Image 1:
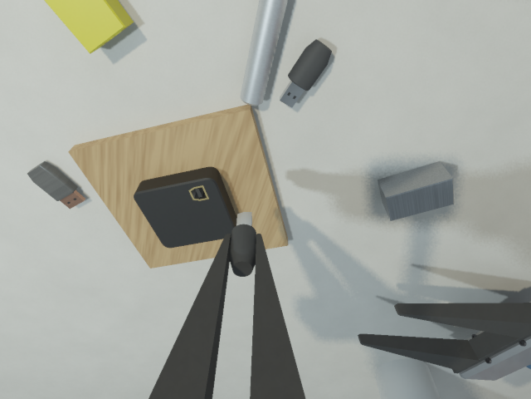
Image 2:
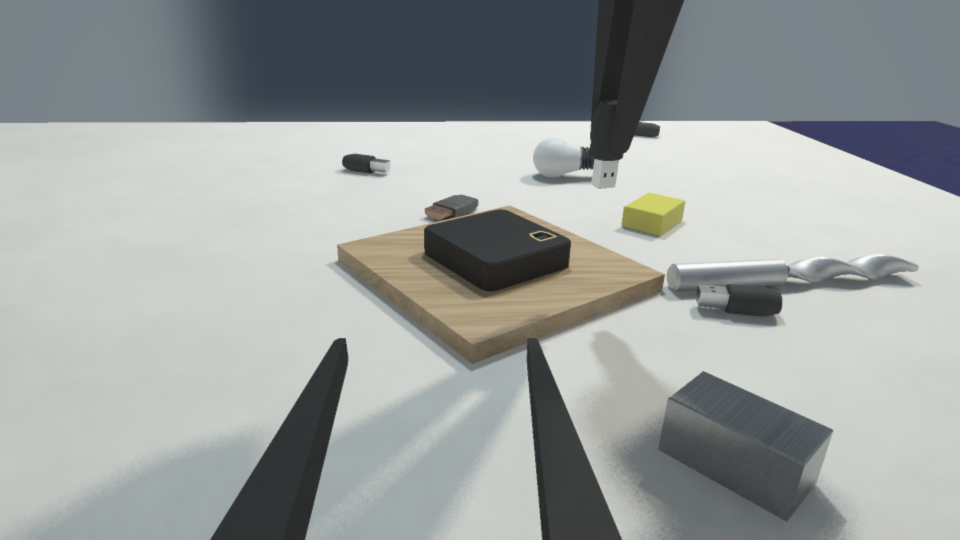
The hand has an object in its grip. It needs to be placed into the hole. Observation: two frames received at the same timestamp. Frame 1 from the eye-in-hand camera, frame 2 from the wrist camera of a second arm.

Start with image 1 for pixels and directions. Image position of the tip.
[244, 217]

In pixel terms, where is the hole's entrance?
[198, 193]

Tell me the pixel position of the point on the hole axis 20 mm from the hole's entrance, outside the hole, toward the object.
[192, 215]

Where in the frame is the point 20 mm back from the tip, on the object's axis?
[243, 246]

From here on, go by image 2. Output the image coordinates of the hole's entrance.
[541, 235]

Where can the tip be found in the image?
[601, 185]

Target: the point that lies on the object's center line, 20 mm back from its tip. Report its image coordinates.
[608, 137]

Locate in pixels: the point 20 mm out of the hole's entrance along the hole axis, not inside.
[544, 194]

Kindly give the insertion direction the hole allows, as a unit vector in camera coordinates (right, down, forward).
[-0.03, 0.91, 0.42]

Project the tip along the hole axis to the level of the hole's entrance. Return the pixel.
[593, 257]

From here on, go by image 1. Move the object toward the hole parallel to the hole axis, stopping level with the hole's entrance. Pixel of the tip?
[247, 181]

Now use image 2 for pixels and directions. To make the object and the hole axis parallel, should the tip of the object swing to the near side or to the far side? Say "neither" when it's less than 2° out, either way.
neither

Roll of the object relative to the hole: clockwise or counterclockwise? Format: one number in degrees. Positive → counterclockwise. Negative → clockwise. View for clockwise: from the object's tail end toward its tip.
-14

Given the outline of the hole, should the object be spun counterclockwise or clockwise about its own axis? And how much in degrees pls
14° counterclockwise

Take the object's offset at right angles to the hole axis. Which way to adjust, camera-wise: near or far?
Far.

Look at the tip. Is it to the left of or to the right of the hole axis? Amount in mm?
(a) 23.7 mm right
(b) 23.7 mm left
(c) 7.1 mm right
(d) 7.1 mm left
a

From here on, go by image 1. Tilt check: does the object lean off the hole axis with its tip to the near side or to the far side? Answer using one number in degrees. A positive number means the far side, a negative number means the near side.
1
